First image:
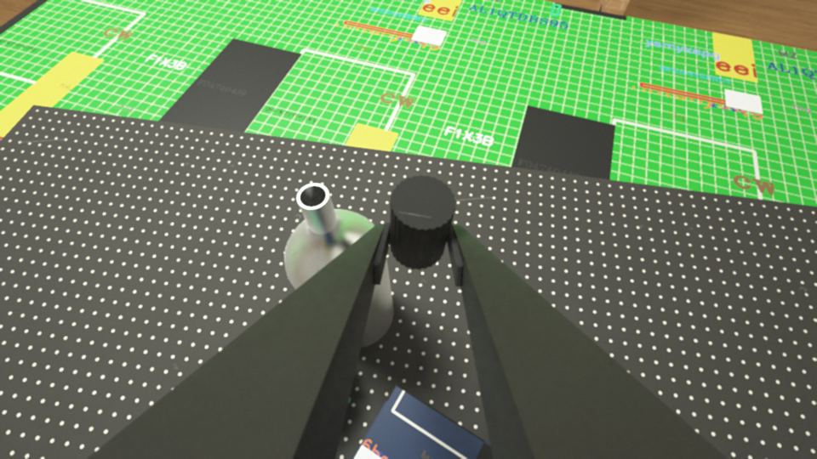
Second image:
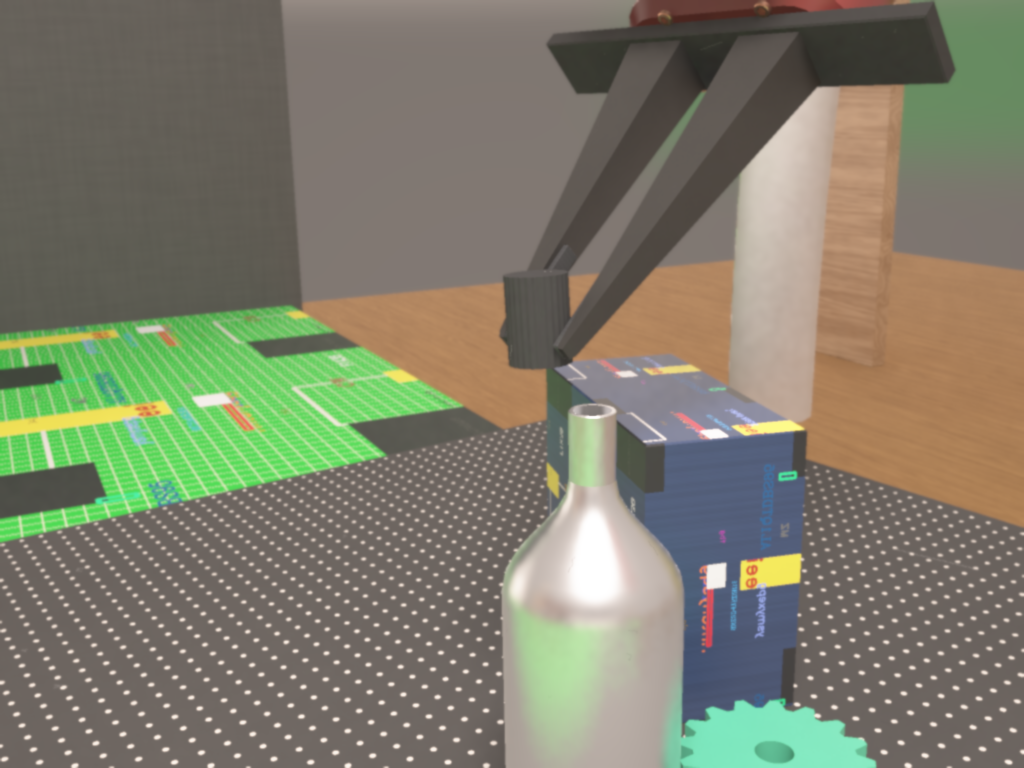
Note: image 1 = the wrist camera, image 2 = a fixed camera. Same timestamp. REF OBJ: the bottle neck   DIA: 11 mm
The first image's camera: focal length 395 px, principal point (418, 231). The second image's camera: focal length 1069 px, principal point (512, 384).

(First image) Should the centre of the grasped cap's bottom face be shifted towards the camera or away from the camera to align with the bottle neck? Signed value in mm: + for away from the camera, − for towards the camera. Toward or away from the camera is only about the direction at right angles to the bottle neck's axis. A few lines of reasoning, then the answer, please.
The first image: leading end at (417, 244), bottle neck at (312, 196)
The second image: leading end at (540, 363), bottle neck at (592, 410)
Let g be the gap along the axis, d the offset away from the first image's camera, and s the offset to the right in the first image
s ≈ 29.6 mm
In the first image it looks -24.5 mm out along the axis: 0.61 g + 0.78 d - 0.14 s = -24.5
In the second image it looks 12.5 mm out along the axis: 0.96 g - 0.25 d + 0.13 s = 12.5
Solving: g = 1.8 mm, d = -27.5 mm
So: 27.5

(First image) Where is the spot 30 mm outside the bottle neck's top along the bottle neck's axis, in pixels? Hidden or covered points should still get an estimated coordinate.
(288, 133)

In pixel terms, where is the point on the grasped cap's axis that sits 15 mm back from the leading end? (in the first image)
(420, 219)

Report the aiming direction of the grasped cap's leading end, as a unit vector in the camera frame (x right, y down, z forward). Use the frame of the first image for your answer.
[-0.07, 0.50, 0.86]

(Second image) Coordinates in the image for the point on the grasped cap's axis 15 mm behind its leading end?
(537, 307)

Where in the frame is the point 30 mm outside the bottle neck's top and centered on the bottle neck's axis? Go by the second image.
(592, 281)

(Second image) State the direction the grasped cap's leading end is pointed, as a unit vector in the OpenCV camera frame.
[0.06, 0.98, 0.21]

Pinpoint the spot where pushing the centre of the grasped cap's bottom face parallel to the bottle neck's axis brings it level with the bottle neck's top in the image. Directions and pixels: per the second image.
(540, 370)

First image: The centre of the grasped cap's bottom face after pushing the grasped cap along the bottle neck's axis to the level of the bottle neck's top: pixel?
(417, 247)

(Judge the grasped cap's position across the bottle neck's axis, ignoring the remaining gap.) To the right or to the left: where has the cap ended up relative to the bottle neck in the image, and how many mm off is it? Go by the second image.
To the left, 12.7 mm

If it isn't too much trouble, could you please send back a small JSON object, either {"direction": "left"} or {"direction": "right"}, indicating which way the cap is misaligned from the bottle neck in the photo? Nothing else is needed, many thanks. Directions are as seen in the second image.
{"direction": "left"}
